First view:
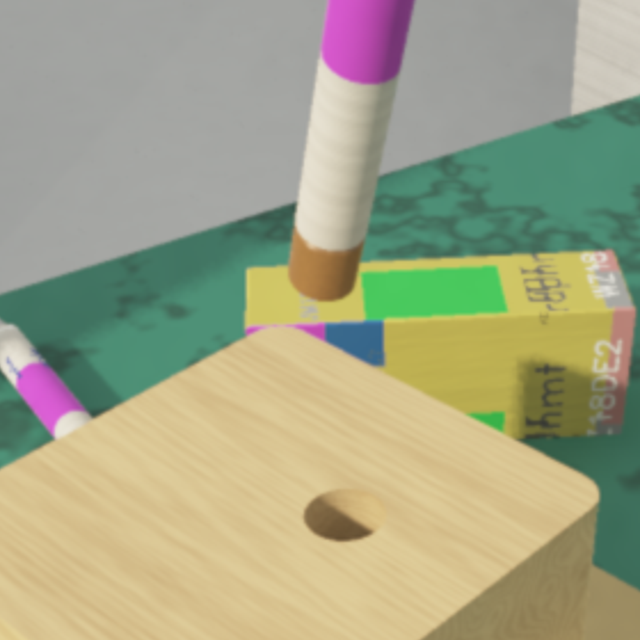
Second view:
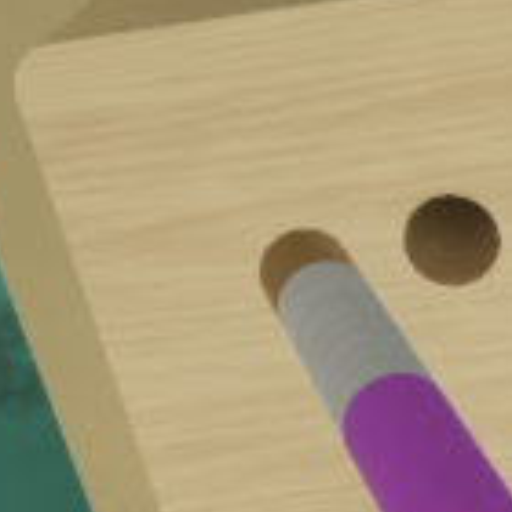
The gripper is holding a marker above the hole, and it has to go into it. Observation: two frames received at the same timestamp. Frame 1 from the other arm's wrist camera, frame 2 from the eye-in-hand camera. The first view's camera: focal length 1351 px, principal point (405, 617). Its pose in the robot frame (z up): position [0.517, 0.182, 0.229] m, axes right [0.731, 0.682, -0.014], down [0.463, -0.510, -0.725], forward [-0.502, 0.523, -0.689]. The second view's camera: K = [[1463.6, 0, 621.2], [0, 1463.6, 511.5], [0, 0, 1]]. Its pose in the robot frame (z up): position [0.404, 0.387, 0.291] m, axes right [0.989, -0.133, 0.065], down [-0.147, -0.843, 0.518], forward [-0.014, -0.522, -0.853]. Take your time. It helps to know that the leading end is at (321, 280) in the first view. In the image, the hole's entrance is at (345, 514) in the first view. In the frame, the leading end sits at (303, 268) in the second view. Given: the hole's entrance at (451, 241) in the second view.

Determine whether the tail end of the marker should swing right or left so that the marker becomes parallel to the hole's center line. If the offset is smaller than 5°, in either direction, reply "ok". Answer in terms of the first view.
left
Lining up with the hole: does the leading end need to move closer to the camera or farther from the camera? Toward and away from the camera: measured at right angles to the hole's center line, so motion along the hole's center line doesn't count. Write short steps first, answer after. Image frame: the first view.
The first view: leading end at (321, 280), hole at (345, 514)
The second view: leading end at (303, 268), hole at (451, 241)
Let g be the gap along the axis, d the offset away from the first view's camera, and s the offset to the right in the first view
s ≈ -1.6 mm
In the first view it looks 39.7 mm out along the axis: 0.78 g + 0.63 d = 39.7
In the second view it looks -18.4 mm across the axis (right is positive): -0.89 d + 0.45 s = -18.4
Solving: g = 34.9 mm, d = 19.9 mm
Answer: closer
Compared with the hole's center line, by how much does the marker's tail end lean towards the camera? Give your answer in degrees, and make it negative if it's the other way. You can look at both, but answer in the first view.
16
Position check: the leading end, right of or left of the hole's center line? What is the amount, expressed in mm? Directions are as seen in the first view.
left, 1.6 mm
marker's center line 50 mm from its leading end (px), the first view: (367, 21)
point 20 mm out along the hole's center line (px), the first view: (339, 421)
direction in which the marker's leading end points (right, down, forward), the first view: [-0.18, 0.50, 0.84]
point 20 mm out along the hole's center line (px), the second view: (447, 292)
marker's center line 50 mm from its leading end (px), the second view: (411, 448)
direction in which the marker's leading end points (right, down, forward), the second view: [-0.39, -0.49, 0.78]
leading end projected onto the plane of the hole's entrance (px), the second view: (331, 179)
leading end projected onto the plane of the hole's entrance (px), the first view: (332, 448)
